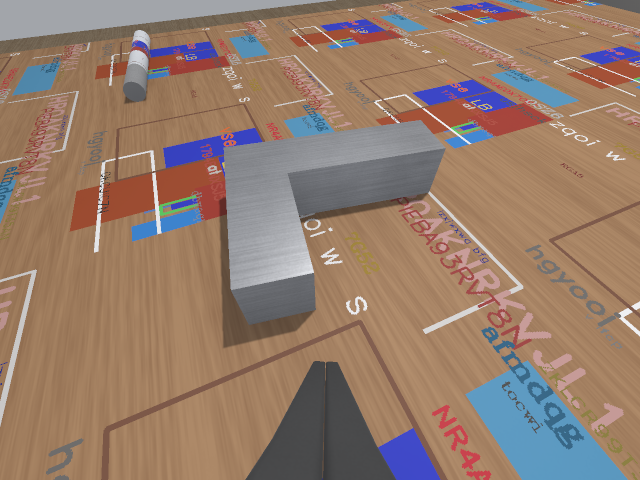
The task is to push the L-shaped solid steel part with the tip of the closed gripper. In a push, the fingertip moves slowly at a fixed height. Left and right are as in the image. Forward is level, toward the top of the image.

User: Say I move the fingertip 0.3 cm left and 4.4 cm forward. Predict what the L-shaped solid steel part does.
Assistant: It slides along with almost no turn.

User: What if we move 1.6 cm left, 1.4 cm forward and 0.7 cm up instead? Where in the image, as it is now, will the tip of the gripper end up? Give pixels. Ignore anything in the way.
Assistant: (281, 330)
